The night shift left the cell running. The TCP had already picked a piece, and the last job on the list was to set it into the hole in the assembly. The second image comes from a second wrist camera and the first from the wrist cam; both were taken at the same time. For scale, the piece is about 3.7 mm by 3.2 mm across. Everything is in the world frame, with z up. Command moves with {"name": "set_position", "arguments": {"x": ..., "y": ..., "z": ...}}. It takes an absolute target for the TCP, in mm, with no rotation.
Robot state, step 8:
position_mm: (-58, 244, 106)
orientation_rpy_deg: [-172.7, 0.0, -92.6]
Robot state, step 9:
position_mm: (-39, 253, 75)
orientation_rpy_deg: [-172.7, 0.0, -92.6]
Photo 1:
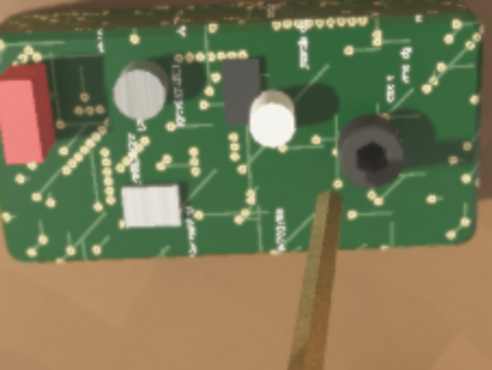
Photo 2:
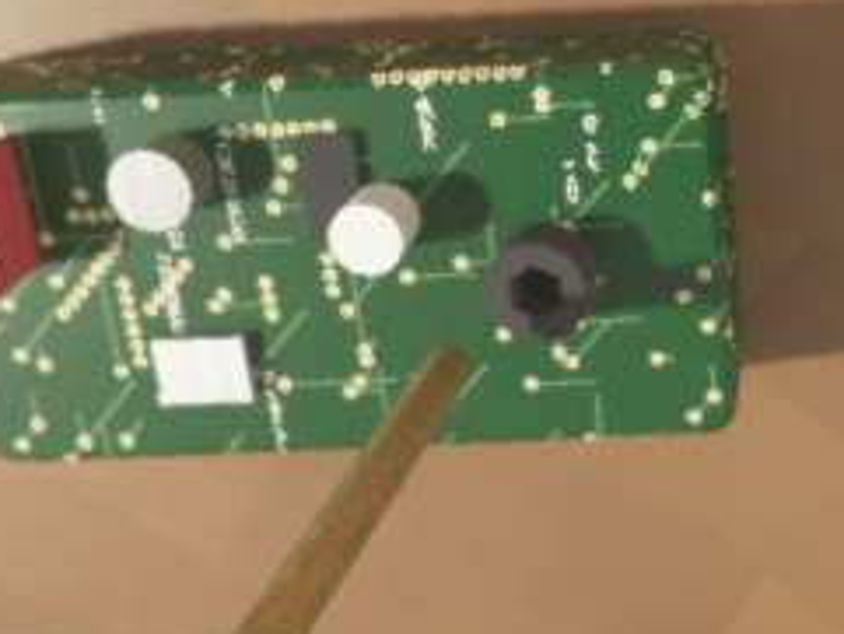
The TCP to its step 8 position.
{"name": "set_position", "arguments": {"x": -58, "y": 244, "z": 106}}
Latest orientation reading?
[-172.7, 0.0, -92.6]
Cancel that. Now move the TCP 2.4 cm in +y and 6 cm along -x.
{"name": "set_position", "arguments": {"x": -99, "y": 277, "z": 75}}
